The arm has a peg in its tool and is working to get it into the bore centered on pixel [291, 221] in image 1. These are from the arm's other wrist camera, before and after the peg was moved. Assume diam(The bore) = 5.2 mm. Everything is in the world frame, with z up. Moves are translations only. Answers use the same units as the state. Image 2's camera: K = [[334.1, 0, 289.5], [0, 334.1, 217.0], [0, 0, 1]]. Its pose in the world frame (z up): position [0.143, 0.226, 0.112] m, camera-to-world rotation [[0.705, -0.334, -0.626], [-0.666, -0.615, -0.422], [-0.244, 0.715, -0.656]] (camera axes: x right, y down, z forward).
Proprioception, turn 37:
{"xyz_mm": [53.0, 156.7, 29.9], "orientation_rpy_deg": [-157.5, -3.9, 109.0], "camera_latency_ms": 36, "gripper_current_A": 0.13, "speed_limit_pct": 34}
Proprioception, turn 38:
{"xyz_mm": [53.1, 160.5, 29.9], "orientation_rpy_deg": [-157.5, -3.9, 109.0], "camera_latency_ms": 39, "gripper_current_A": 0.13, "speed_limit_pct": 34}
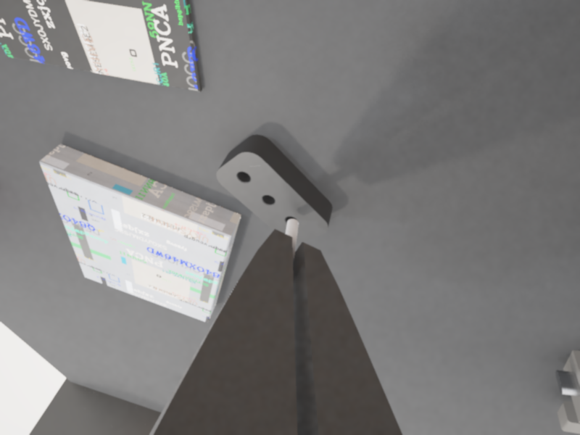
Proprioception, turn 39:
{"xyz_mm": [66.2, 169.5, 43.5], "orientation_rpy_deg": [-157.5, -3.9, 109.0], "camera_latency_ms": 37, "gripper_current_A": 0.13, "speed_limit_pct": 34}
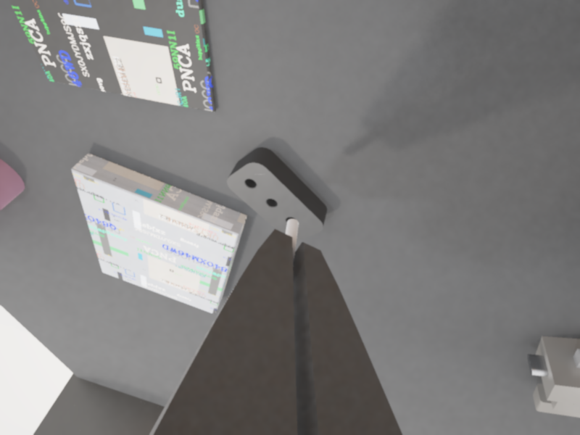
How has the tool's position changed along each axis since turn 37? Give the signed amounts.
[13.2, 12.8, 13.6]

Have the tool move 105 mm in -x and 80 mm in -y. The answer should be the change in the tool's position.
[-105.0, -80.0, 0.0]
